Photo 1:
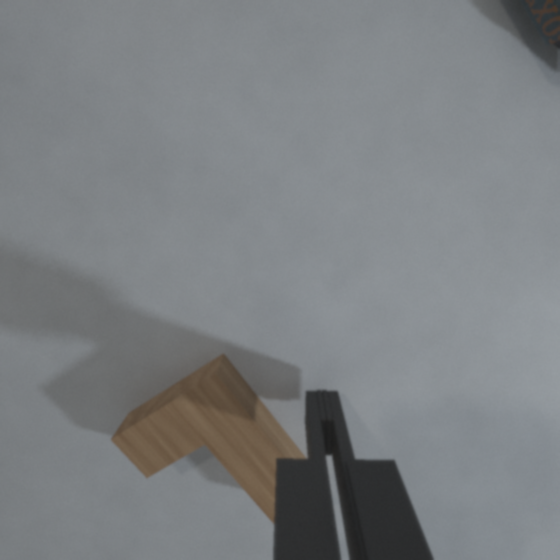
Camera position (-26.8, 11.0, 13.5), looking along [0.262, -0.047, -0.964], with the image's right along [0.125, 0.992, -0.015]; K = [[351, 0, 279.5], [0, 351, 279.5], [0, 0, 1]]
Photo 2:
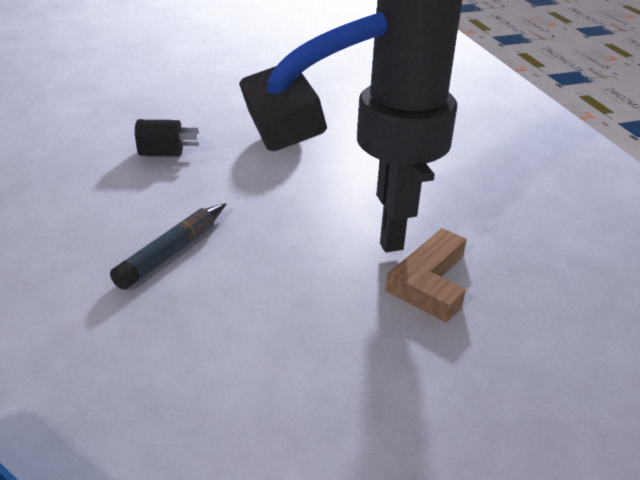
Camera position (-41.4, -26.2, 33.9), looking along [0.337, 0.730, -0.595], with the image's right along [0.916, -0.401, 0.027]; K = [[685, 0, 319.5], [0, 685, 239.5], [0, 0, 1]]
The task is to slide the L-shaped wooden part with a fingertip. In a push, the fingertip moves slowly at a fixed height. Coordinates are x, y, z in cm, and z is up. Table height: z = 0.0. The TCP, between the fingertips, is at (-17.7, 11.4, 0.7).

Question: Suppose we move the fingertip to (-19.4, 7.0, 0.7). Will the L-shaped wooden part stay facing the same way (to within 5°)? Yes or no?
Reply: No

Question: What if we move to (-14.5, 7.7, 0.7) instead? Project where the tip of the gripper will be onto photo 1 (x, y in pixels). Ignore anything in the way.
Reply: (246, 475)

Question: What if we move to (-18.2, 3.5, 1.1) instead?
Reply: (130, 418)
